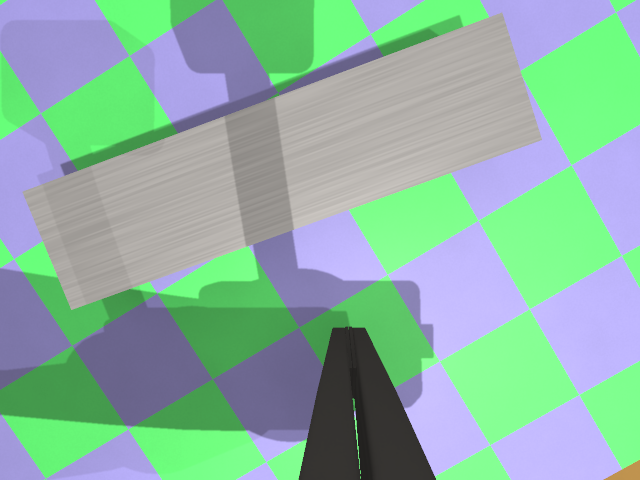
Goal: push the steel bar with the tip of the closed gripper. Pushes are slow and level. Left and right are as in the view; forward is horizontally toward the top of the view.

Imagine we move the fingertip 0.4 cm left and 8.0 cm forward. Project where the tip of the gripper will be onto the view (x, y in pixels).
(338, 136)

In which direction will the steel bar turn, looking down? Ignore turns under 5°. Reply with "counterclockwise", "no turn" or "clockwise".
counterclockwise

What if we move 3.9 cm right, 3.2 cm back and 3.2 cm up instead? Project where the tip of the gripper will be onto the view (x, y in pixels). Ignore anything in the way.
(476, 476)

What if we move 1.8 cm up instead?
(351, 360)

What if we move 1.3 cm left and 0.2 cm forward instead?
(315, 337)

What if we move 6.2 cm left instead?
(193, 341)
